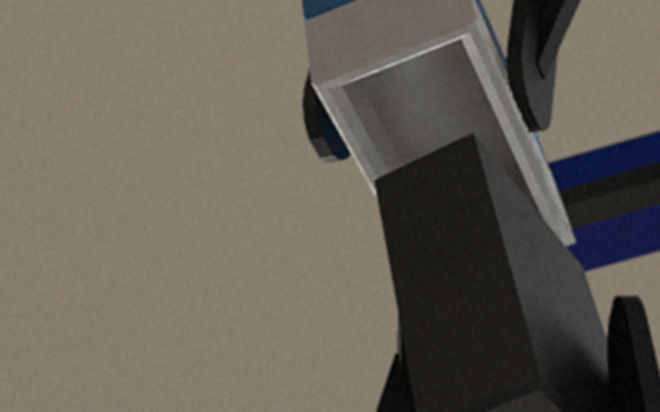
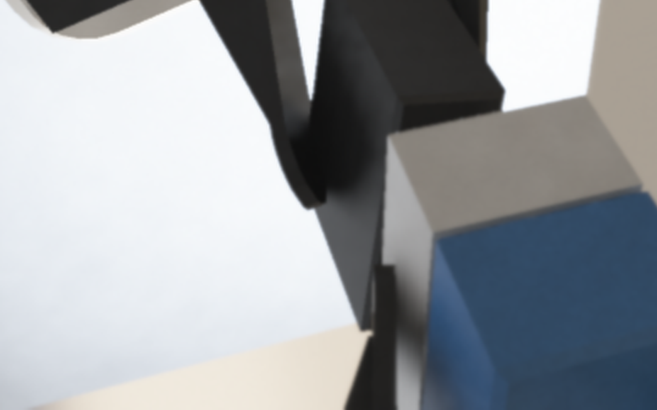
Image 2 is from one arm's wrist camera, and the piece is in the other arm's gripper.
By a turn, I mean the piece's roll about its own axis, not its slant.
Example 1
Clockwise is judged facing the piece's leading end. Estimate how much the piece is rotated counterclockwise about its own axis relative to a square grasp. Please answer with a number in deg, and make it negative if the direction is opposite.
-31
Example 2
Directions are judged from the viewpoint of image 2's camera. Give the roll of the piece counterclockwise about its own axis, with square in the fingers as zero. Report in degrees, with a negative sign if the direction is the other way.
-31
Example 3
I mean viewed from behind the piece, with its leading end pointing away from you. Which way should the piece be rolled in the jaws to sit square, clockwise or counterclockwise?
clockwise
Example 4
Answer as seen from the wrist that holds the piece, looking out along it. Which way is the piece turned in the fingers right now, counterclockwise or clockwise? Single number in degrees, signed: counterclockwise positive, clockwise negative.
31
